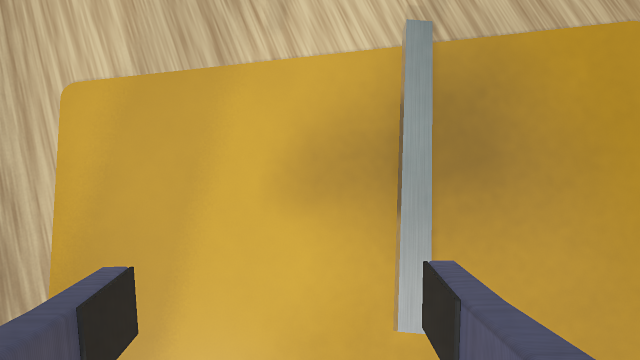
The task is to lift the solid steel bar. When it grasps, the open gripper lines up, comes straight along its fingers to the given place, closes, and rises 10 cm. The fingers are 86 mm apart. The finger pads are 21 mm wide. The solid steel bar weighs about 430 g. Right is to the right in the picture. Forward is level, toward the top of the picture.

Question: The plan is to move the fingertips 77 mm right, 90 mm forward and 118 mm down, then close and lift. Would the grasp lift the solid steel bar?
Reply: Yes.

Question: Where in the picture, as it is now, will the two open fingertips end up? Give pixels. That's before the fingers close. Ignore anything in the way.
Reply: [352, 159] and [485, 157]

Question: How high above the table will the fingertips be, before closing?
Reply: 12 mm

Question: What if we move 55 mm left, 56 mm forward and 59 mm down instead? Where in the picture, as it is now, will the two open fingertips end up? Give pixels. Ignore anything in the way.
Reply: [86, 181] and [268, 179]

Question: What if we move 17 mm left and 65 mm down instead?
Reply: [158, 304] and [349, 300]

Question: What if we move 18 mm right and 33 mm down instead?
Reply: [219, 302] and [447, 298]

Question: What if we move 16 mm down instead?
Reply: [156, 301] and [410, 296]

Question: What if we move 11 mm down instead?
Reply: [150, 301] and [413, 295]

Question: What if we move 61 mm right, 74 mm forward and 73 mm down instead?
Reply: [329, 157] and [491, 154]
